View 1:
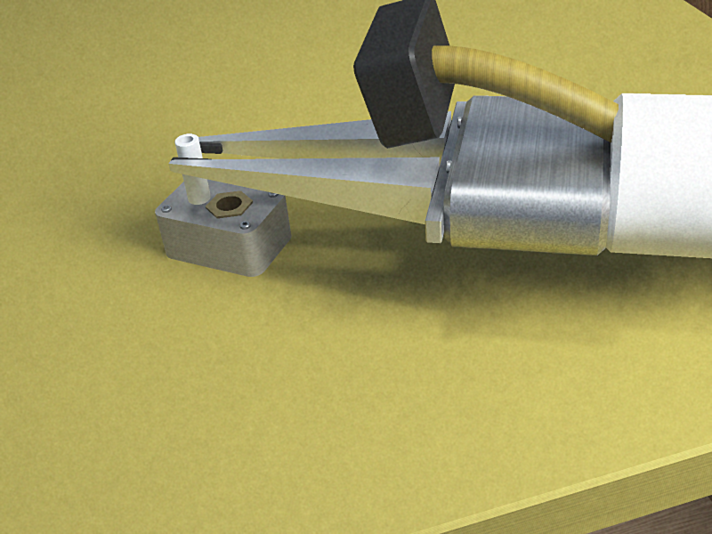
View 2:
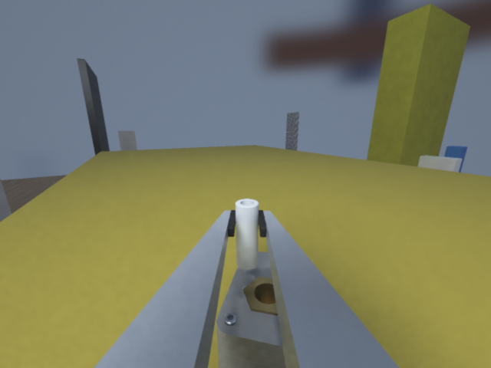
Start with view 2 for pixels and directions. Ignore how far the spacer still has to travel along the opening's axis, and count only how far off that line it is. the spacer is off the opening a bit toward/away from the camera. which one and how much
away, 8.9 mm

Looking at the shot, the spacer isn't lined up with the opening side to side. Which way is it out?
Left

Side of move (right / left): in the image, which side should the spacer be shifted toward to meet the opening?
Right
